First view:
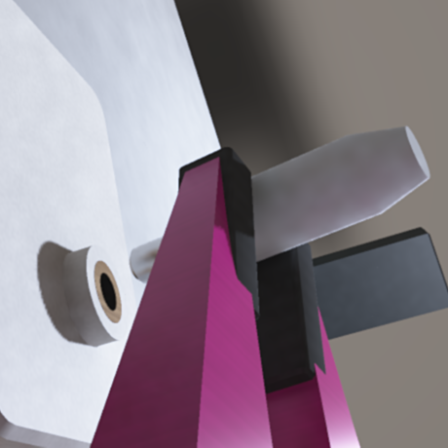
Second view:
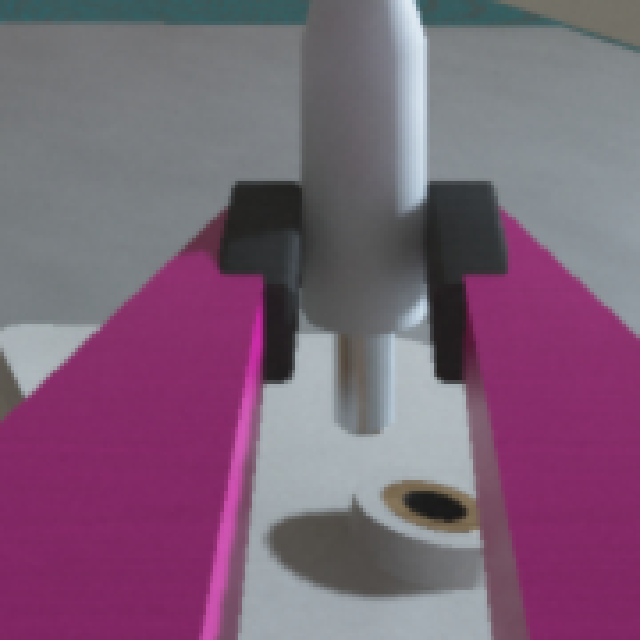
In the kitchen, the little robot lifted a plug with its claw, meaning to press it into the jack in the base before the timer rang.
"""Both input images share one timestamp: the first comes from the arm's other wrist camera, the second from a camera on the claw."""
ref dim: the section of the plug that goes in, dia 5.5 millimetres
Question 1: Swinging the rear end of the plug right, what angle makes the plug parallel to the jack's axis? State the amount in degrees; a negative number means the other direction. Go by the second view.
10
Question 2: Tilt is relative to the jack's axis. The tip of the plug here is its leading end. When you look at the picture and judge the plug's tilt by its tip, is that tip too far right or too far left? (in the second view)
The tip is too far right.
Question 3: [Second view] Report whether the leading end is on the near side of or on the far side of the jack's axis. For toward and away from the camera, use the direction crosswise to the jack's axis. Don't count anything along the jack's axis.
Near side
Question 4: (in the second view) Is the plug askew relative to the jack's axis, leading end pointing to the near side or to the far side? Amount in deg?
Far side, 6°
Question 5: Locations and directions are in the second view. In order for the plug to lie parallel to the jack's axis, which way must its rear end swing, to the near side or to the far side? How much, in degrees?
Far side, 6°
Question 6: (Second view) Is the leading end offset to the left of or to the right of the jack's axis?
Left
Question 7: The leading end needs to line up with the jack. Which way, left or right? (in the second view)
Right
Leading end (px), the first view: (136, 267)
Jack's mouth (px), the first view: (108, 291)
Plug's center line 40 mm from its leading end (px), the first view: (401, 158)
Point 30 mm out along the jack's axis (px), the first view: (292, 235)
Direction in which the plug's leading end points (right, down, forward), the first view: [-0.83, 0.39, 0.39]
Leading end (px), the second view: (364, 425)
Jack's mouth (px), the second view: (434, 506)
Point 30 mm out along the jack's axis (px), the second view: (499, 197)
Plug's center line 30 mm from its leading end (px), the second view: (362, 102)
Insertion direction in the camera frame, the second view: [-0.19, 0.97, 0.13]
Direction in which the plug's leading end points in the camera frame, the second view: [0.01, 0.98, 0.21]
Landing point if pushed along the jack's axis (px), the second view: (346, 514)
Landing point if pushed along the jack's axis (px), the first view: (82, 284)
